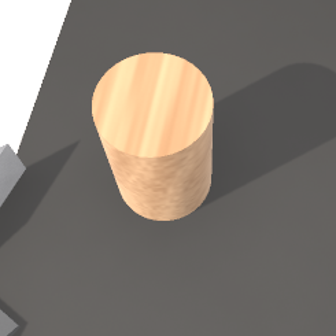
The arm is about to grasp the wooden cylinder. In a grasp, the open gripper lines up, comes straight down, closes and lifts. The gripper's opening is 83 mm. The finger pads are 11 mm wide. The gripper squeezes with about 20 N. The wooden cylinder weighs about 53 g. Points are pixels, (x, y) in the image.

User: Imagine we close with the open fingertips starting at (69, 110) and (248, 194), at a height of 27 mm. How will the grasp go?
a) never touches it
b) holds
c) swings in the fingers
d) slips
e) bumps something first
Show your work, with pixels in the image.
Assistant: Way in: clear.
The fingers overlap it by 36 mm from their tips.
Width at the pads: 41 mm
Once gripped, the pads press on it head-on.
Weight: about 53 g
Center of mass: (159, 144), 1 mm horizontally from the middle of where it's gripped
The pads can hold that.
Answer: b
